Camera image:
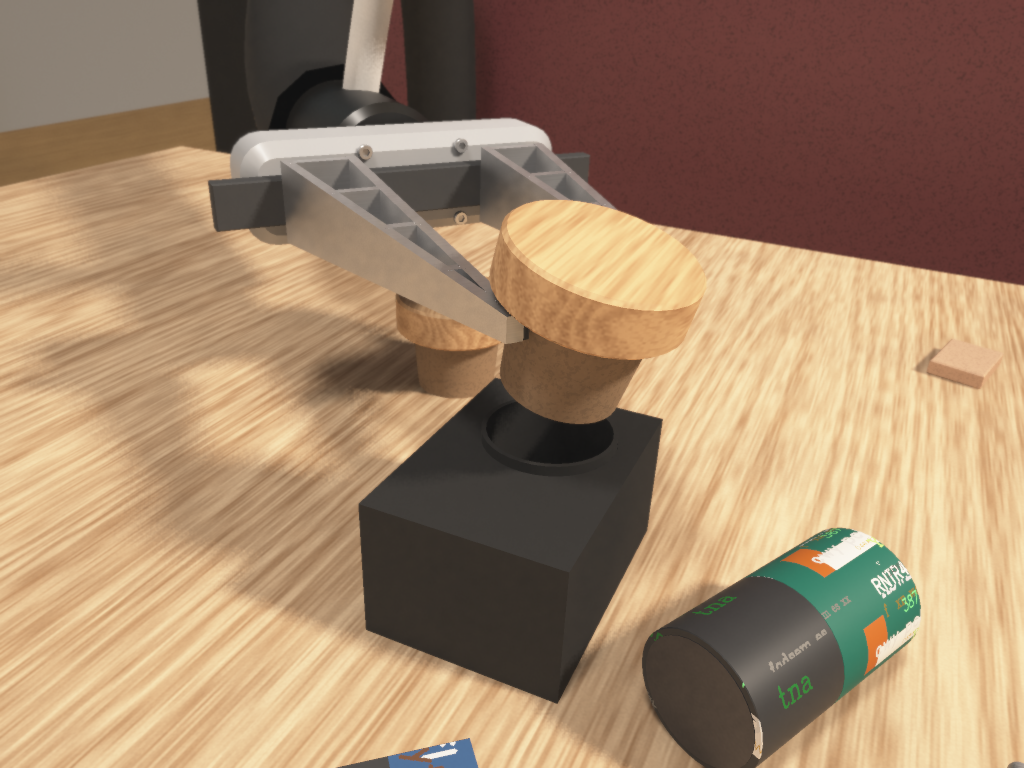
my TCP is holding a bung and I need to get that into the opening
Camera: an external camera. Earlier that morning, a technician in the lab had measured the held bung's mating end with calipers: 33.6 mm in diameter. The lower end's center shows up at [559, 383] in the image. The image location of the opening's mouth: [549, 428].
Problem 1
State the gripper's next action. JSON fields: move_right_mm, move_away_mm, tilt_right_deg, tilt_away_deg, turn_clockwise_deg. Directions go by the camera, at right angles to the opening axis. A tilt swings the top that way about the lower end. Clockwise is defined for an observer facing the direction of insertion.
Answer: {"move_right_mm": -1.6, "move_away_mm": 11.2, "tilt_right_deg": -12, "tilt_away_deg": 7, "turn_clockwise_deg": 0}
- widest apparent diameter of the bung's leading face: 122 px
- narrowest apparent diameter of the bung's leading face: 68 px
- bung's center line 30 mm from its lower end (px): [595, 279]
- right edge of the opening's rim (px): [613, 433]
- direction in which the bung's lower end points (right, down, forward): [-0.24, 0.78, 0.57]
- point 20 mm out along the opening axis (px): [554, 362]
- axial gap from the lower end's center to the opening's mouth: 19.6 mm
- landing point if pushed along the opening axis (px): [554, 451]
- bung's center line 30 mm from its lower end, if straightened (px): [567, 267]
